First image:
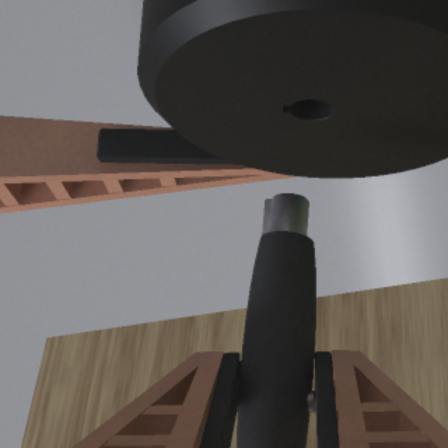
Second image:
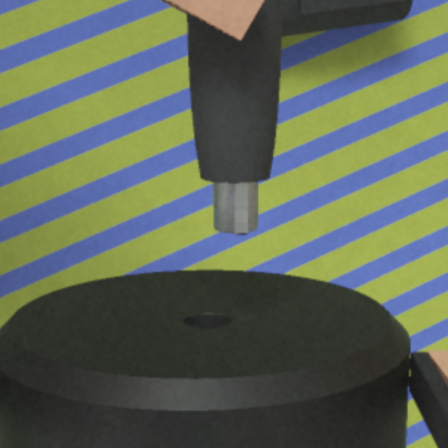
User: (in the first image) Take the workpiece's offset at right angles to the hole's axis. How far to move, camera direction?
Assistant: 3.5 mm toward the camera.
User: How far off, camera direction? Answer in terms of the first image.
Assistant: 3.5 mm too far from the camera.
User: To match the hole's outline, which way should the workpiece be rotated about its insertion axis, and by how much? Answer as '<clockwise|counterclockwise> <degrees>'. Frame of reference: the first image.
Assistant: clockwise 11.5
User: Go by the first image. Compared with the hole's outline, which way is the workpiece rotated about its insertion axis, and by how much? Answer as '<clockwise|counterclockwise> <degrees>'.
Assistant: counterclockwise 11.5
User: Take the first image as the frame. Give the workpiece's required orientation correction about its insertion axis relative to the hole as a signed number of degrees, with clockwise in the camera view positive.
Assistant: 11.5°
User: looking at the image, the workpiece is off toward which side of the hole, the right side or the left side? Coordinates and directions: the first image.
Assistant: the left side
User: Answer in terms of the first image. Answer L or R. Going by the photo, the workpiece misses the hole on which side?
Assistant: L
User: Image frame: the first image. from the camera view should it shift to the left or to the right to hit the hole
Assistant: to the right
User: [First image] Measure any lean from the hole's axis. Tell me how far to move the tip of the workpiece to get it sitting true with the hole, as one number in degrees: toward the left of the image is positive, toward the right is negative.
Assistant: 2.3°
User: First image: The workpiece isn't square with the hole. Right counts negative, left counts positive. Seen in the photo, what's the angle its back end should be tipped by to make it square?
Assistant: -2.3°
